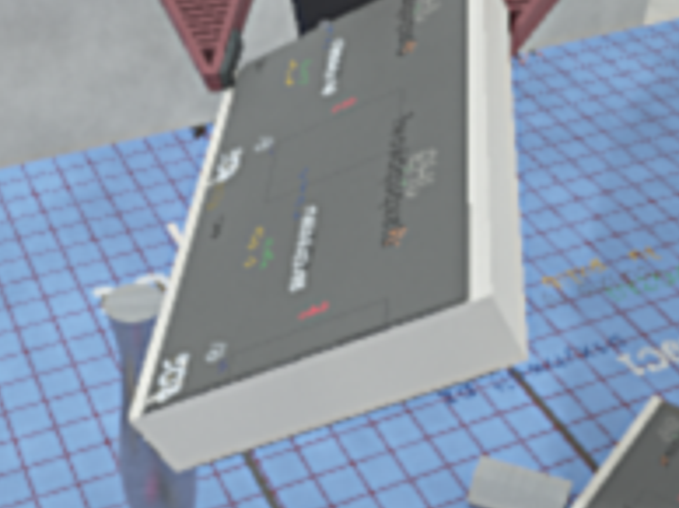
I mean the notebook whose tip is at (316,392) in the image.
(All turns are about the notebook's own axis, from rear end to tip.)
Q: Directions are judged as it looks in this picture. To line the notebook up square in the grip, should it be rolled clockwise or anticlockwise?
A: clockwise
